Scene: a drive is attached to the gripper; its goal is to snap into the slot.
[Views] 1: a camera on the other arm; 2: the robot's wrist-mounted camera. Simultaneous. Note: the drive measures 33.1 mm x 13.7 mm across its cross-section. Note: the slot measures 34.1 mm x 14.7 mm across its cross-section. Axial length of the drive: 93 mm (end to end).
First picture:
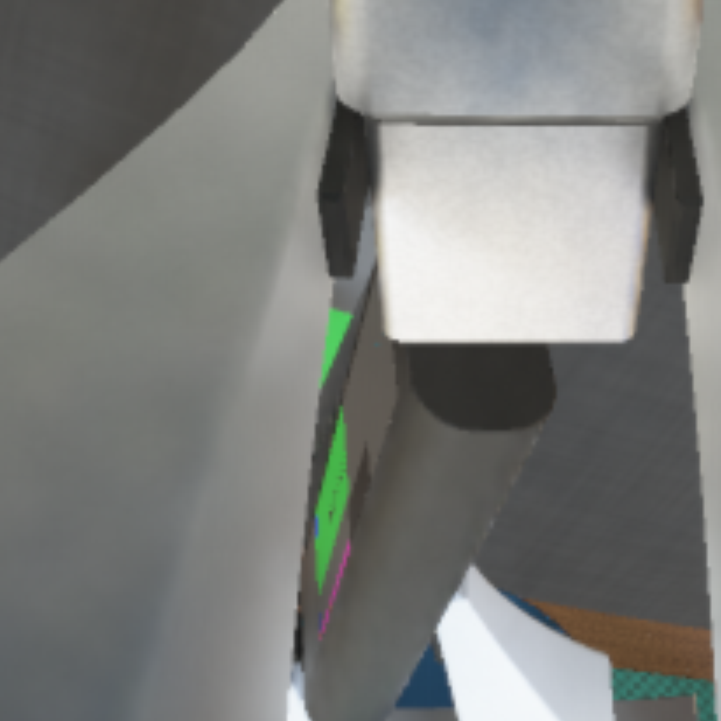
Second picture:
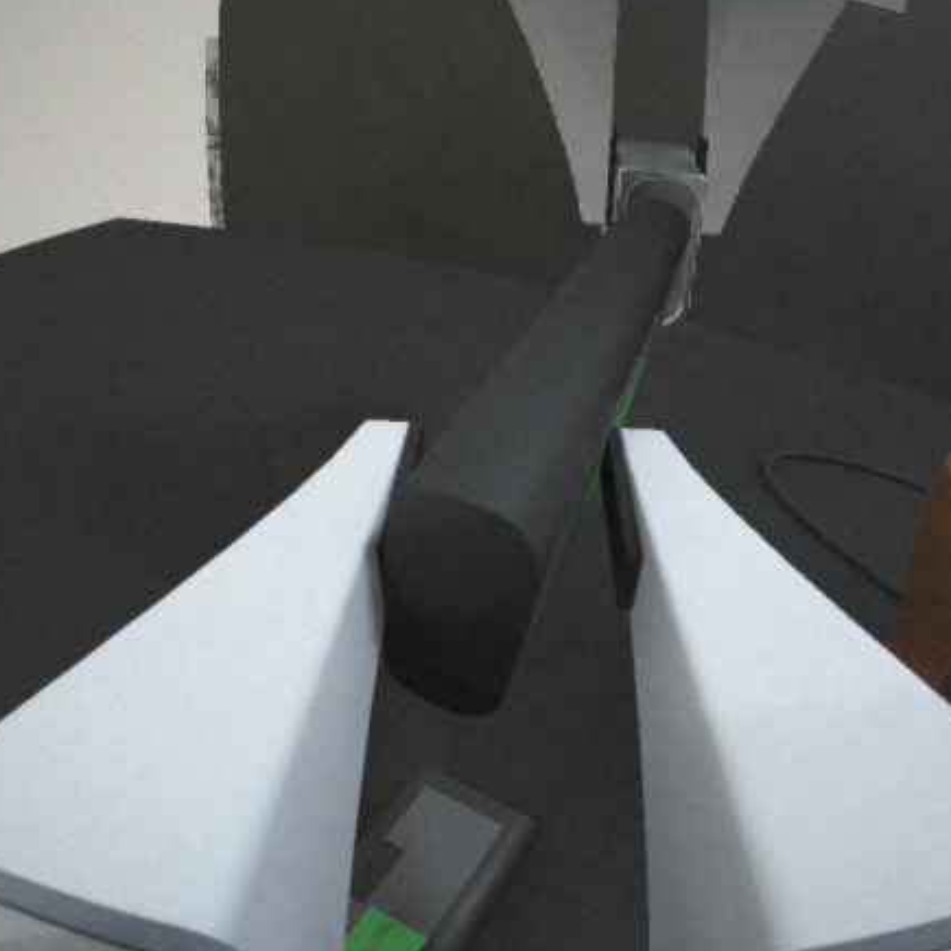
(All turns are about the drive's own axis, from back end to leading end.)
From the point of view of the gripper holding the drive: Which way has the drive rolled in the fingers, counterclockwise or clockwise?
Clockwise
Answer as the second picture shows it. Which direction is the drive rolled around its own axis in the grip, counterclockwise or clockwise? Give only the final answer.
Clockwise
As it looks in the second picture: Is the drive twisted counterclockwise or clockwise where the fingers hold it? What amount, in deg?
8 deg clockwise
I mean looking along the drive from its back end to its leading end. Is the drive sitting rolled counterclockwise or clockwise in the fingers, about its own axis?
Clockwise
